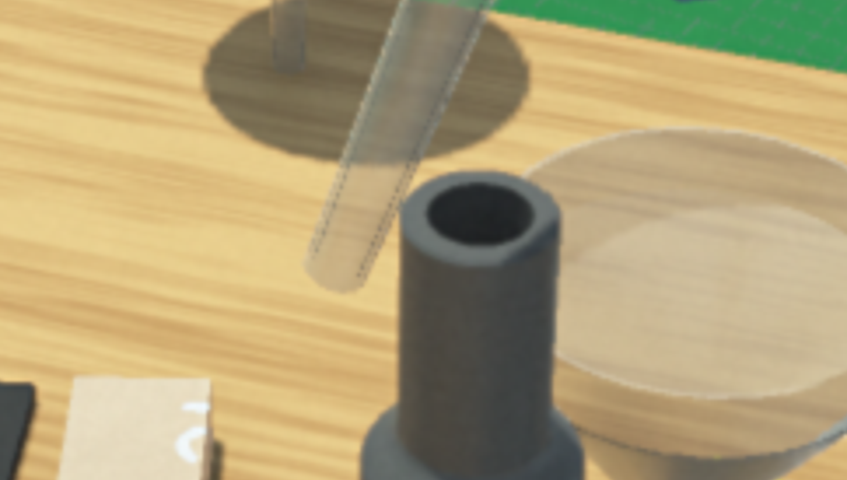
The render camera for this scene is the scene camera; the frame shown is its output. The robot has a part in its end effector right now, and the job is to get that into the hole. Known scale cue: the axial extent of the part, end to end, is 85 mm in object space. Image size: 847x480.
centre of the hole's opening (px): (480,214)
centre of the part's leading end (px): (334,271)
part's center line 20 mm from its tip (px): (395,124)
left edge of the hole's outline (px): (425,213)
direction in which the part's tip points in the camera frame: [-0.32, 0.71, 0.62]
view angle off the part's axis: 52°
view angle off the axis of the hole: 54°
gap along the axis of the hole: 1 mm
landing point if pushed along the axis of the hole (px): (334,281)
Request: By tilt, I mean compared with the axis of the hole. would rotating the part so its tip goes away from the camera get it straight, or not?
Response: no
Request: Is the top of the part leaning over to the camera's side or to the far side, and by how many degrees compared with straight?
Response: To the camera's side, 3 degrees.
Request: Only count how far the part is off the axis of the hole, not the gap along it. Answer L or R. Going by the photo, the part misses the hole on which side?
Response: L
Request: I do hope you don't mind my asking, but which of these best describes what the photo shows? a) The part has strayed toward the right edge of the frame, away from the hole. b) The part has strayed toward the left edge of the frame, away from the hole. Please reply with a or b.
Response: b
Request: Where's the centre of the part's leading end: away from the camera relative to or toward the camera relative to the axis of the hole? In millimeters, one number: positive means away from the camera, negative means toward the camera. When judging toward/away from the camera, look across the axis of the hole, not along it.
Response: -12
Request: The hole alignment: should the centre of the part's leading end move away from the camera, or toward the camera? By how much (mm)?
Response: away, 12 mm
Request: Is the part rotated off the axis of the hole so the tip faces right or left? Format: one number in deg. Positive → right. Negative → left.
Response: -18
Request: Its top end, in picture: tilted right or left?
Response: right
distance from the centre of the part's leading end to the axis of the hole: 19 mm
